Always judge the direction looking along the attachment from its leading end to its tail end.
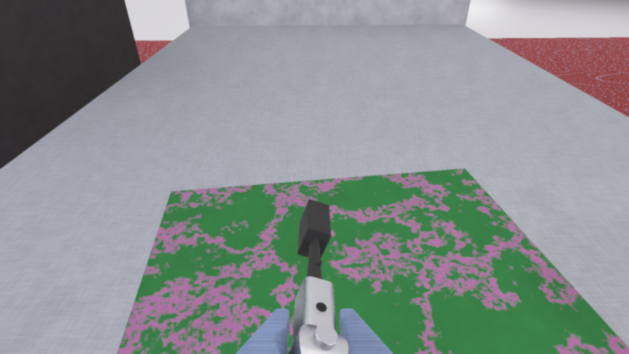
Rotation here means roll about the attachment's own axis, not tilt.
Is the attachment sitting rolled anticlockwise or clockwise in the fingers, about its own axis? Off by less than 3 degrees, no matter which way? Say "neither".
anticlockwise

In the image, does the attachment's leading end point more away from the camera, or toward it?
away
